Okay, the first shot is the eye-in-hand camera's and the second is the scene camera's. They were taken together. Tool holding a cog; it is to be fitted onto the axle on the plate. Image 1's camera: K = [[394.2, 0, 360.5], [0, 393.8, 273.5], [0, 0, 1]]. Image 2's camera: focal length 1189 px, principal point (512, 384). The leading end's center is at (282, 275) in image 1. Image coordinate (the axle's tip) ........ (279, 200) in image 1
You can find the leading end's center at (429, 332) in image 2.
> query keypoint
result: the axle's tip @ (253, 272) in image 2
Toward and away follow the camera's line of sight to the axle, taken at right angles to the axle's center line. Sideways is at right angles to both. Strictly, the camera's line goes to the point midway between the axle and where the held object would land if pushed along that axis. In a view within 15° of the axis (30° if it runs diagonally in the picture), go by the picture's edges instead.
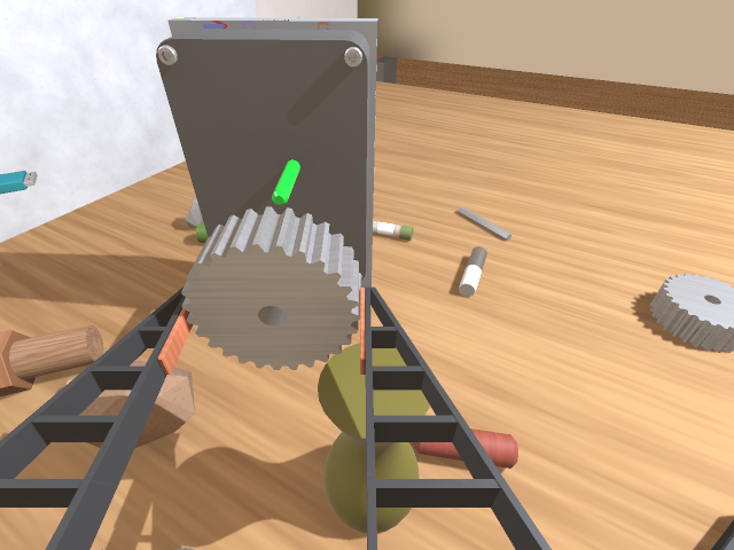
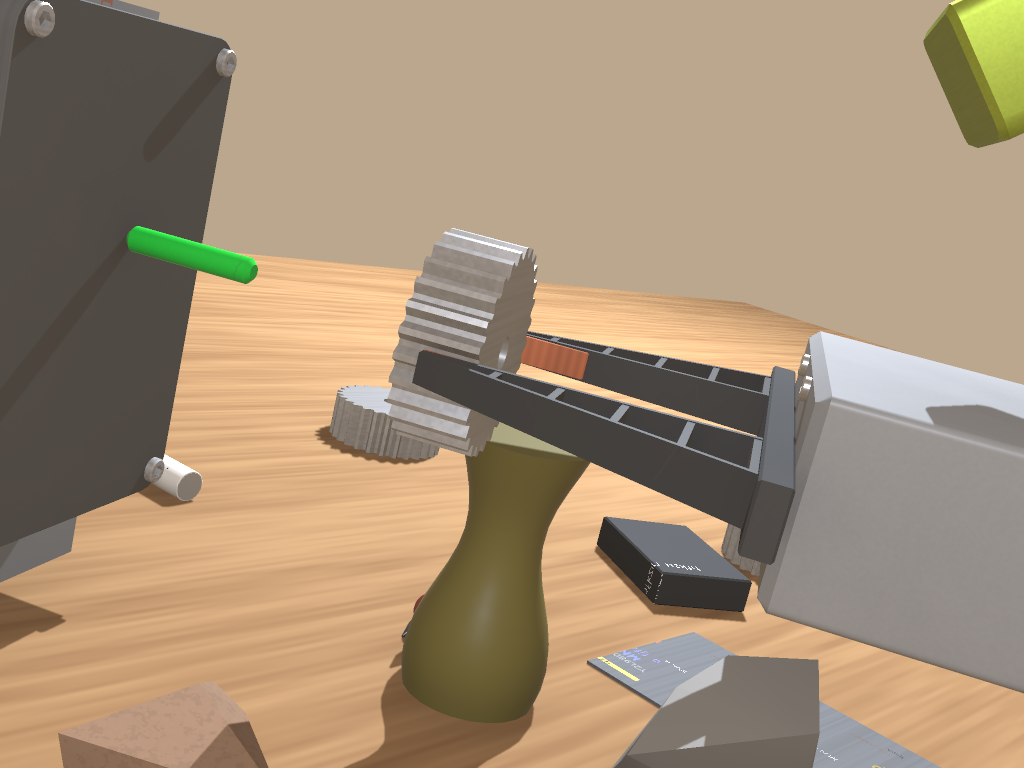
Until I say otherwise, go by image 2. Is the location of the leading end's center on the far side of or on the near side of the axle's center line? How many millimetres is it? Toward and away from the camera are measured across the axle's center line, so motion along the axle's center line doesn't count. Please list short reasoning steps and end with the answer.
Image 2: leading end at (429, 332), axle at (253, 272)
Image 1: leading end at (282, 275), axle at (279, 200)
Let g be the gap along the axis, d the offset away from image 2's camera, and s the offset downward in image 2
s ≈ 2.2 mm
In image 2 it looks 40.2 mm out along the axis: 0.9 g + 0.44 d = 40.2
In image 1 it looks 9.6 mm across the axis (right is positive): 0.96 d + 0.28 s = 9.6
Solving: g = 40.1 mm, d = 9.4 mm
So: far side, 9.4 mm
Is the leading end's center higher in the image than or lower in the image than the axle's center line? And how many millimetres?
lower, 2.2 mm
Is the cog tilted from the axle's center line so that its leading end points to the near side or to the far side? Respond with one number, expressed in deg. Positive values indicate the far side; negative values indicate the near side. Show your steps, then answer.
If it were straight, the cog would be seen about 72° from end-on
It's seen about 75° from end-on
Its tail end leans 75 - 72 = 3° to the far side, so its leading end points to the near side
So: -3
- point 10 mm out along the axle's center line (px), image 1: (273, 213)
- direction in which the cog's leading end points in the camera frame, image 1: [0.00, -0.63, 0.77]
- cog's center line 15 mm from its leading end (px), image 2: (492, 350)
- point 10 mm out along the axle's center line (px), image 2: (293, 283)
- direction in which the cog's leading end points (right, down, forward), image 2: [-0.95, -0.27, 0.18]
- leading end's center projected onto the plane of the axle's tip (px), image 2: (269, 286)
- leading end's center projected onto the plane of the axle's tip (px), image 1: (303, 209)
